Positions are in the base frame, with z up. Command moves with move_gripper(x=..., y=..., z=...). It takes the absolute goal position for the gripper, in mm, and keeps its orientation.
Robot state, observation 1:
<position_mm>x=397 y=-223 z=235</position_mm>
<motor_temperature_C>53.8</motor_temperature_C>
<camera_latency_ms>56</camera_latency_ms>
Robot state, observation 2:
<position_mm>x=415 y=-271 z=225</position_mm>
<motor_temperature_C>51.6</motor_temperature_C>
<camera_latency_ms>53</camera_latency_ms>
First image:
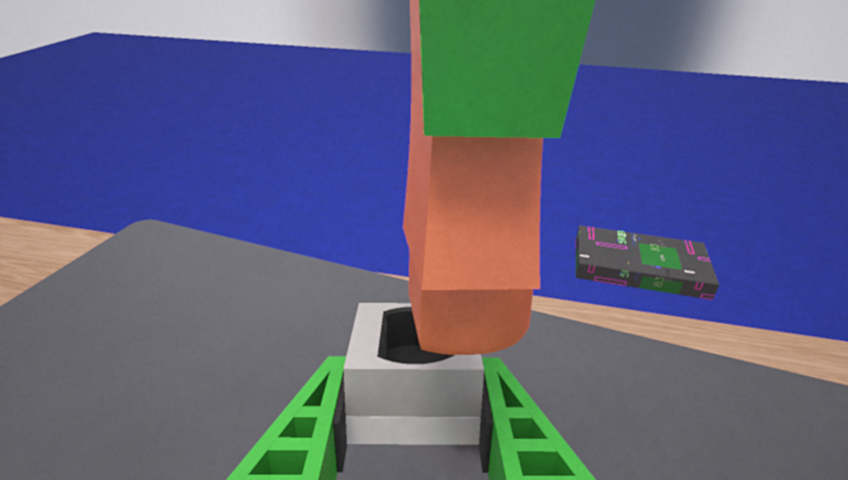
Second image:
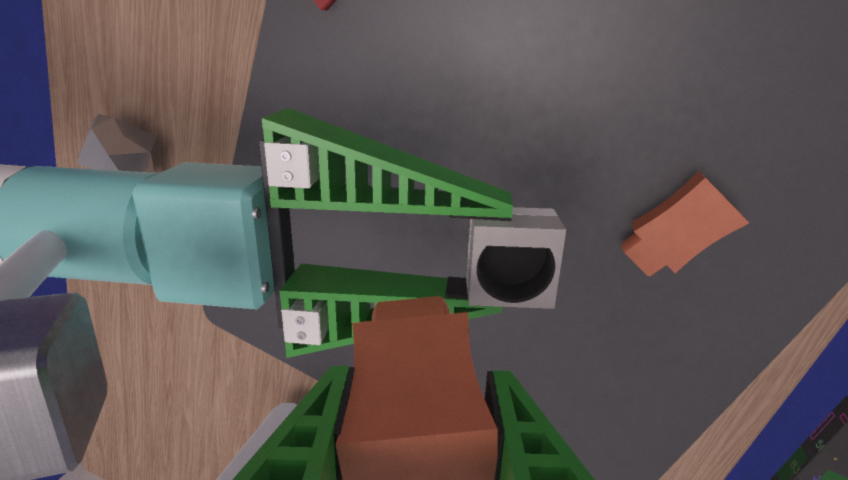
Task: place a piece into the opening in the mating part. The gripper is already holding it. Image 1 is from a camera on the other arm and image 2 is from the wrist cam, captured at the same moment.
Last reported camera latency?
53 ms
